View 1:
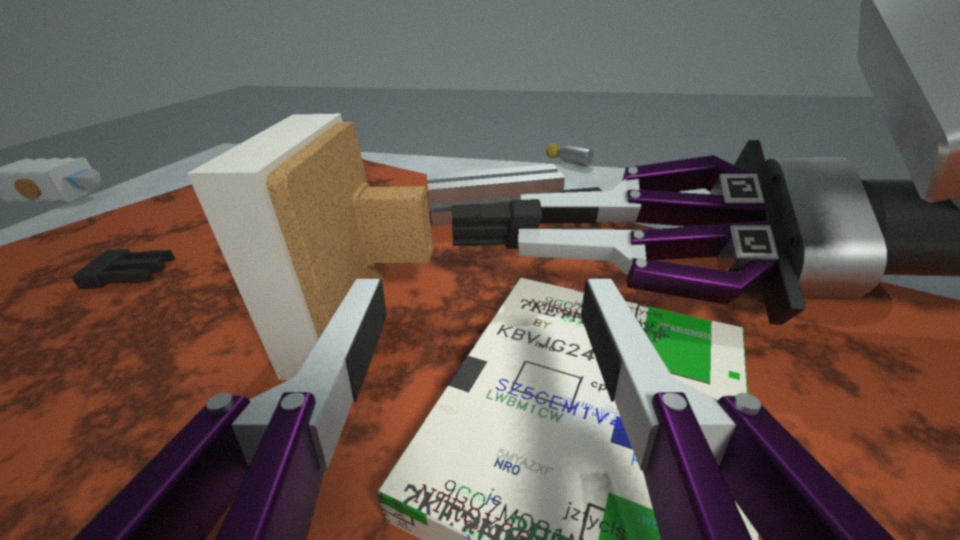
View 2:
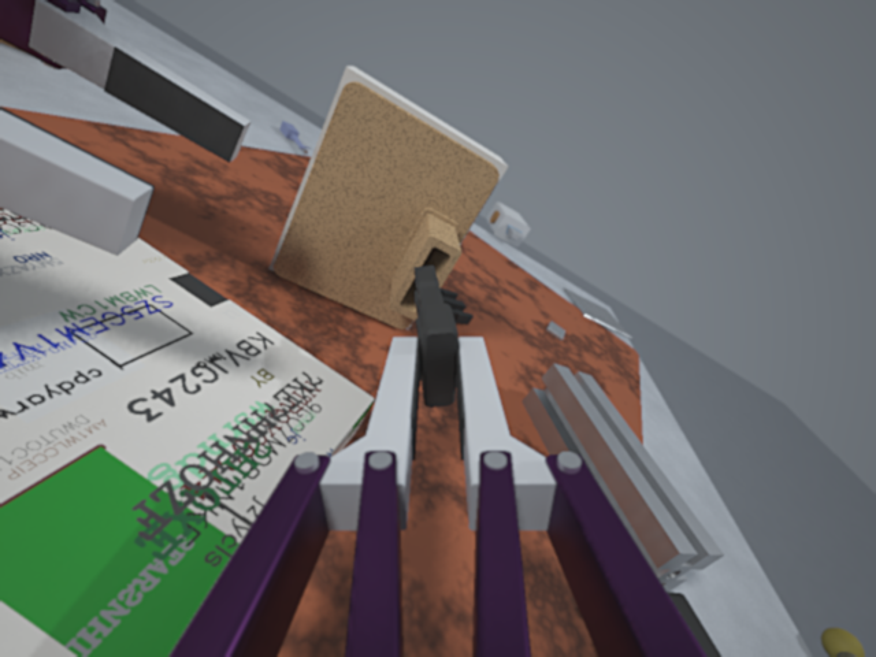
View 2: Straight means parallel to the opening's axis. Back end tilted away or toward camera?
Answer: away
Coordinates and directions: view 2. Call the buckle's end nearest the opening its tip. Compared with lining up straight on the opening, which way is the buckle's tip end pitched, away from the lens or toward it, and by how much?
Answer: Toward the lens, 7°
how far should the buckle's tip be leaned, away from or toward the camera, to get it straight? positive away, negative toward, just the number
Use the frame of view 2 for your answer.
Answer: +7°
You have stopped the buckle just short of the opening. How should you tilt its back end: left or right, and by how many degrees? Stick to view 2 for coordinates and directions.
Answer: Left, 5°
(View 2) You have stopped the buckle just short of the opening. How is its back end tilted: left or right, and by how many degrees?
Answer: Right, 5°
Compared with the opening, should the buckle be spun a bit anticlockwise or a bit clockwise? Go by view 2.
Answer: clockwise
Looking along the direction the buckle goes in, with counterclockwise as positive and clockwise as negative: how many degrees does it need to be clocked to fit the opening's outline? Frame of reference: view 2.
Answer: -30°
